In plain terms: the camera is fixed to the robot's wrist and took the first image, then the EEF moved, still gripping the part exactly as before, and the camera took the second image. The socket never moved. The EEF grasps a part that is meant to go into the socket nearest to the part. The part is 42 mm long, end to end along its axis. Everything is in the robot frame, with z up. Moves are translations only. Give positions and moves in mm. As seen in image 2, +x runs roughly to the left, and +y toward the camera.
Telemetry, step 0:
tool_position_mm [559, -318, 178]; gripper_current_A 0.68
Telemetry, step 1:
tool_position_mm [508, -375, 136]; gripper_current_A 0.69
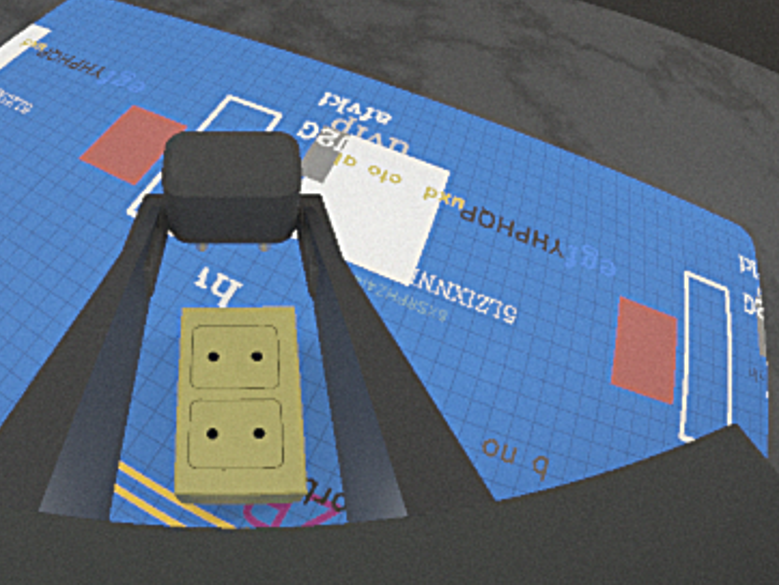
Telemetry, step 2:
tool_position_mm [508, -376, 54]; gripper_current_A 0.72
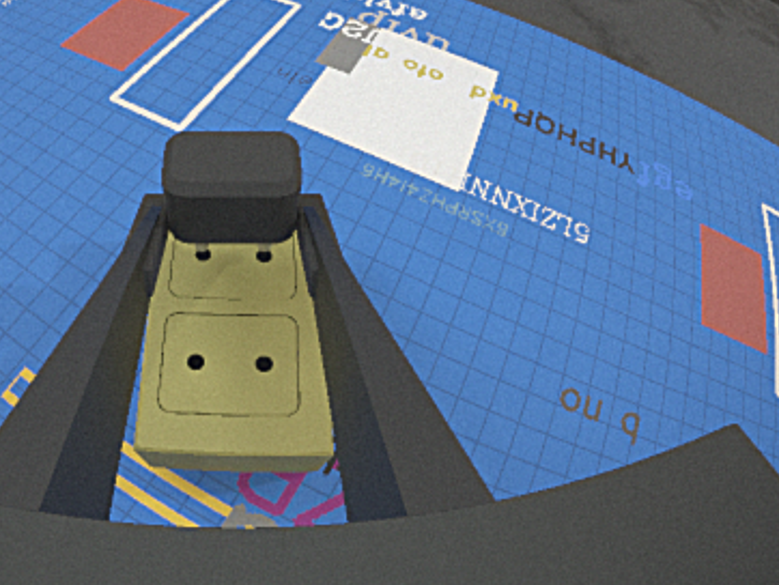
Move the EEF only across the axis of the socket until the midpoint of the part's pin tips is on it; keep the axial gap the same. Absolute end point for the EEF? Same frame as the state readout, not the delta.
[508, -376, 54]

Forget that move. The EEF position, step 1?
[508, -375, 136]
